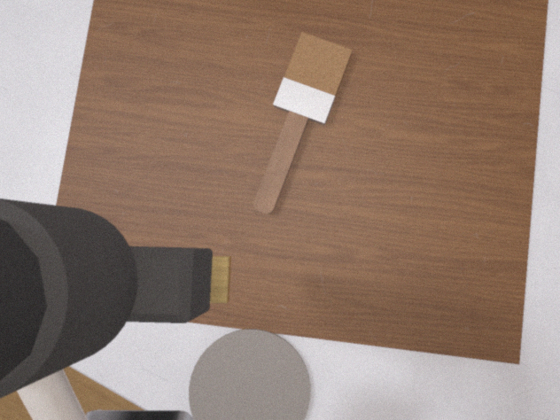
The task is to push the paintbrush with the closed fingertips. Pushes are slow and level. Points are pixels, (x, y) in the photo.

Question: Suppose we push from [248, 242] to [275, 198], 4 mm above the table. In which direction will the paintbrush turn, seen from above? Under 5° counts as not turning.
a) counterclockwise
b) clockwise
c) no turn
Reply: c
